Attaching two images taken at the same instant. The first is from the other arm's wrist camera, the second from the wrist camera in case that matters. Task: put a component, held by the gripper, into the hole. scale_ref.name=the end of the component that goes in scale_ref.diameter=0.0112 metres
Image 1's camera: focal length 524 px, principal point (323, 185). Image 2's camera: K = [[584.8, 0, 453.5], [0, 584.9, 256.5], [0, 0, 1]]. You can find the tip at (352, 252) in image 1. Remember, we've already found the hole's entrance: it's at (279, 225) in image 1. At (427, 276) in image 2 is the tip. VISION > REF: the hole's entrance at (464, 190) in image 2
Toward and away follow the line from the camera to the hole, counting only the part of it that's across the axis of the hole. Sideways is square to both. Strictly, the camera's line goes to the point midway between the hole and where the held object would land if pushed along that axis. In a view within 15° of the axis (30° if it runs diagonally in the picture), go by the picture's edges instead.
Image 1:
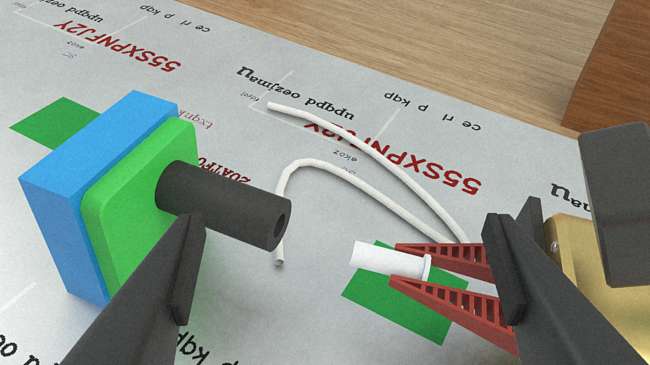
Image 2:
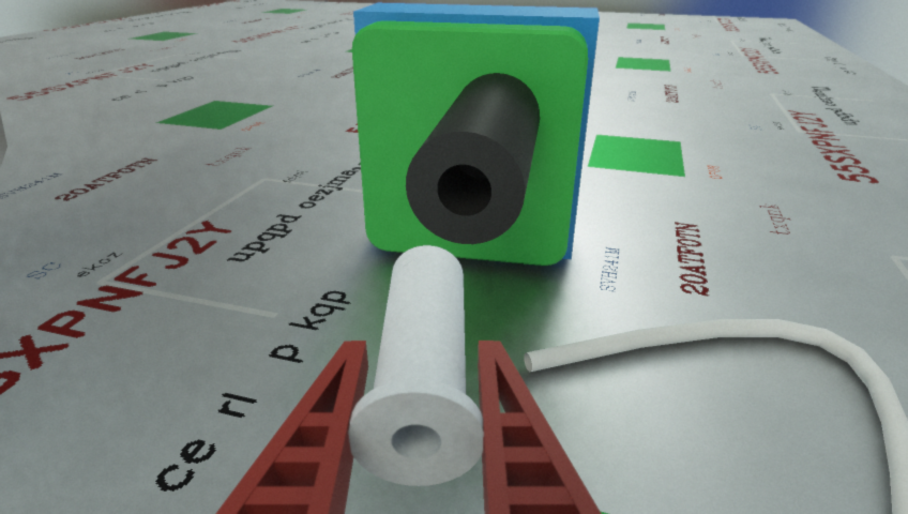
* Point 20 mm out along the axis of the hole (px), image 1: (319, 240)
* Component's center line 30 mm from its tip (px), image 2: (417, 420)
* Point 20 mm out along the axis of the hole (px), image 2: (446, 232)
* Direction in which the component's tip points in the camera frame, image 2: [0.00, -0.53, 0.85]
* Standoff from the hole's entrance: 35.7 mm
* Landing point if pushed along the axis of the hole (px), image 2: (464, 191)
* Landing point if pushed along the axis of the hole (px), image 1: (279, 225)

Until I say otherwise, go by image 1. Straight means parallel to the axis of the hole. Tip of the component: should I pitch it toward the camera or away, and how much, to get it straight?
Away, 9°

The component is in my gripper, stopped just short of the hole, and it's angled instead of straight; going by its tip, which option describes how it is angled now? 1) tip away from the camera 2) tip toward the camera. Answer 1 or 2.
2

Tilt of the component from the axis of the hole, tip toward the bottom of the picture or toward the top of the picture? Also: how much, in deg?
Down, 6°
